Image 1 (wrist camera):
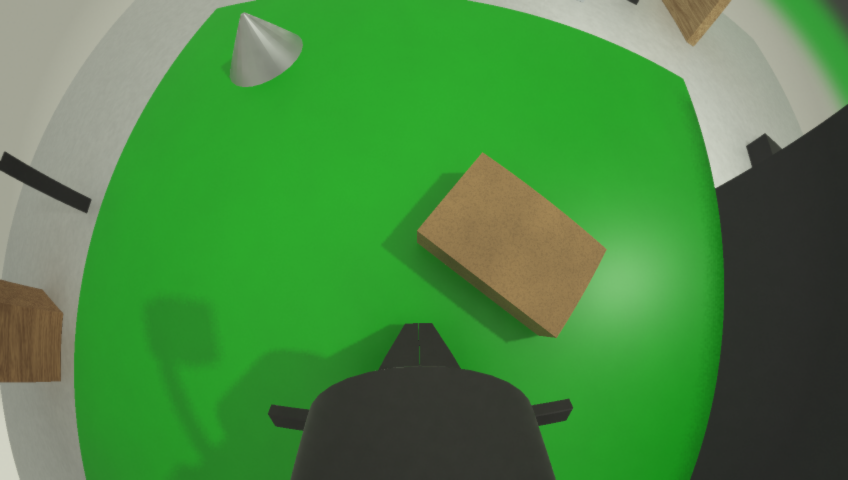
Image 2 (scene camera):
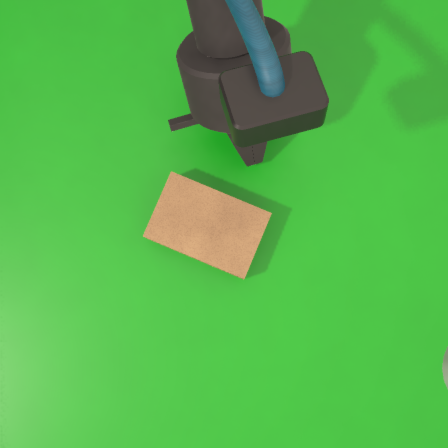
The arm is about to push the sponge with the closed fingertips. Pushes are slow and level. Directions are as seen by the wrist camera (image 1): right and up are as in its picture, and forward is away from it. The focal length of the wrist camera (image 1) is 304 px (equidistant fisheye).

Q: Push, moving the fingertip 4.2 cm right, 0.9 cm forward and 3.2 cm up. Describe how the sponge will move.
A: It slides along with almost no turn.

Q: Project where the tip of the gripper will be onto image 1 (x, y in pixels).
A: (493, 265)

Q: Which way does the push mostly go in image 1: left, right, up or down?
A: right

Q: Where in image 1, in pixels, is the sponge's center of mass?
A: (513, 246)
